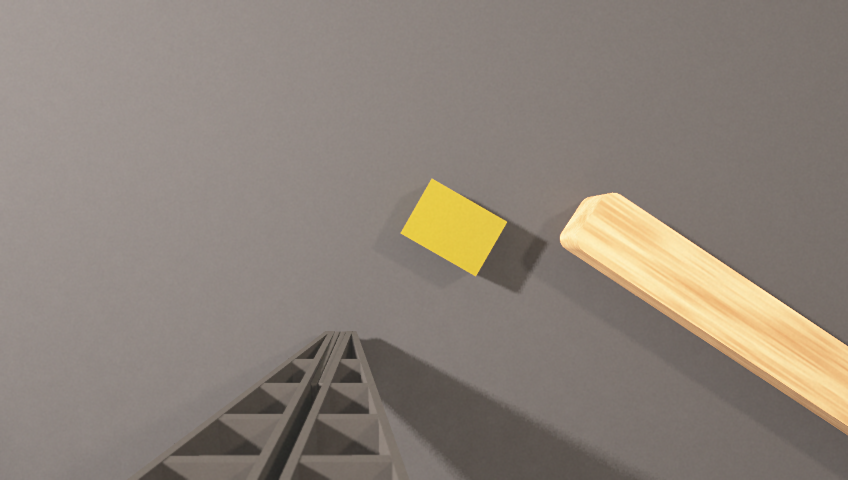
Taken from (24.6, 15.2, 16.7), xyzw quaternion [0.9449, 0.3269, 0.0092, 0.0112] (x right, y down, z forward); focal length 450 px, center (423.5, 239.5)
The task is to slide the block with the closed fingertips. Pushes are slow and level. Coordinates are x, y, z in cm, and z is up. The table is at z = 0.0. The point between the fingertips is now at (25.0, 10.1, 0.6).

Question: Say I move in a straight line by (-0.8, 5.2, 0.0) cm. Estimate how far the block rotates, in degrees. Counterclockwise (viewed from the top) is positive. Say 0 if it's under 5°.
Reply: -34
